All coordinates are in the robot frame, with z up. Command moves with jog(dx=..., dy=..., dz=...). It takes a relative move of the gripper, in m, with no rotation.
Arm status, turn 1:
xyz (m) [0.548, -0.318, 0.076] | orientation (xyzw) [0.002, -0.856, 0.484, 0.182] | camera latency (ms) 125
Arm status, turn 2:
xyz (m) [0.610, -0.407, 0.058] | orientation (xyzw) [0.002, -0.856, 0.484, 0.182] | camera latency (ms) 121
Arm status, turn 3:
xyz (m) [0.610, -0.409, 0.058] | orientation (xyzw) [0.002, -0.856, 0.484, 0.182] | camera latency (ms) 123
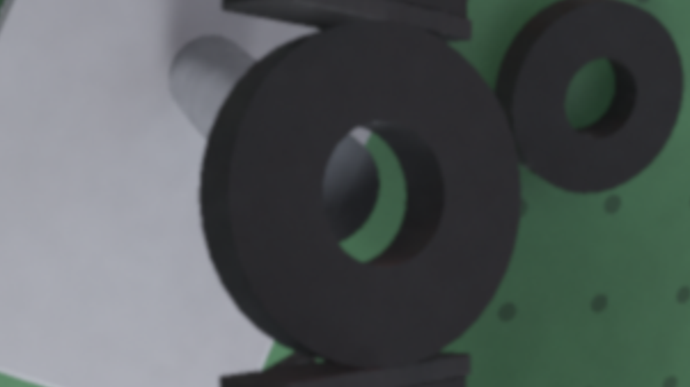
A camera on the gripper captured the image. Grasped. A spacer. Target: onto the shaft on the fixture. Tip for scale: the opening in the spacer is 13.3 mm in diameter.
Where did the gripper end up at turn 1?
[0.548, -0.318, 0.076]
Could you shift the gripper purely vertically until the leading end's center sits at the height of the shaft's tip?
jog(dx=0.000, dy=0.000, dz=-0.006)
